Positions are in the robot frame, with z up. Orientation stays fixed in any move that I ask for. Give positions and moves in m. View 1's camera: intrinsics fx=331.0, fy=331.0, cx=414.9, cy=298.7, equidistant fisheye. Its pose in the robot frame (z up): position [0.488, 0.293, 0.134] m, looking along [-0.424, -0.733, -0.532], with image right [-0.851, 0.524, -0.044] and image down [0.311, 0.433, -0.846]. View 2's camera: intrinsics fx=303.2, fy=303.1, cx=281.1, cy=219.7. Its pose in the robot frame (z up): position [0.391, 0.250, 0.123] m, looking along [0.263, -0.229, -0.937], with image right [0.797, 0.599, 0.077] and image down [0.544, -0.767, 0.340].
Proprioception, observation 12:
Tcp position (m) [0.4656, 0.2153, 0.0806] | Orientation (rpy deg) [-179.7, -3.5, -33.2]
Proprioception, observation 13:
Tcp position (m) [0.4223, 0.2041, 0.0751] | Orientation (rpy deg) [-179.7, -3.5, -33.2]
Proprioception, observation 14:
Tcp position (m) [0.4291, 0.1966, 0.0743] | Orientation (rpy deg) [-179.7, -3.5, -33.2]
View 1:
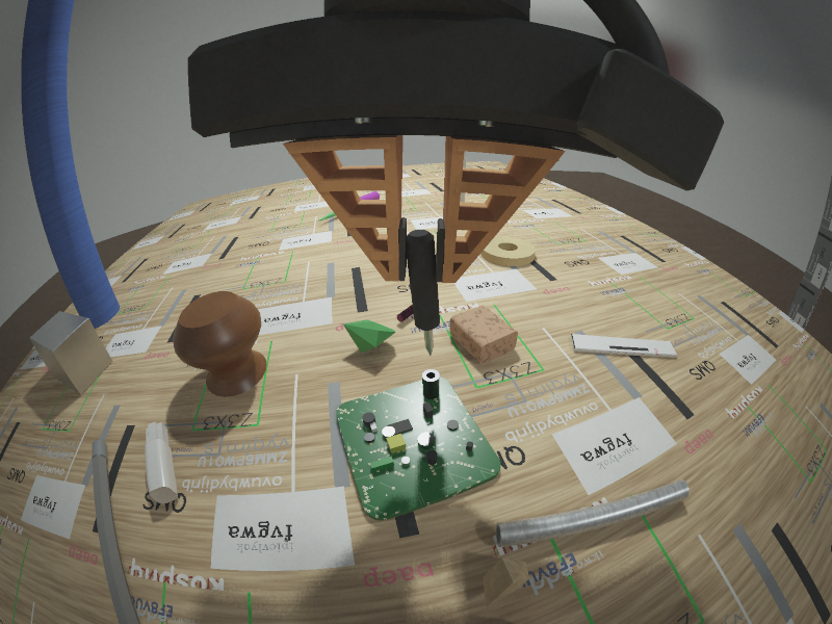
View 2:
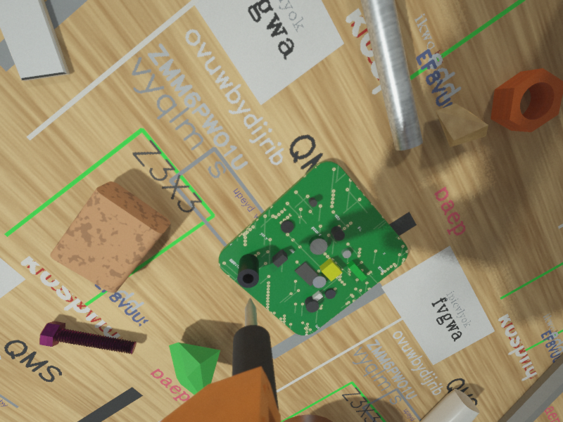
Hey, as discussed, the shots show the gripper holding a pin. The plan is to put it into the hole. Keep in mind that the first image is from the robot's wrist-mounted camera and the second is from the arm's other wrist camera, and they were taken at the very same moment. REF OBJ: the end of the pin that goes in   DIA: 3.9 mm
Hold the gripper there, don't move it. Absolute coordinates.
[0.4291, 0.1966, 0.0743]
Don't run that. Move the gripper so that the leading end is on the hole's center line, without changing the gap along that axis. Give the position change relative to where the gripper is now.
[-0.0006, -0.0009, 0.0000]
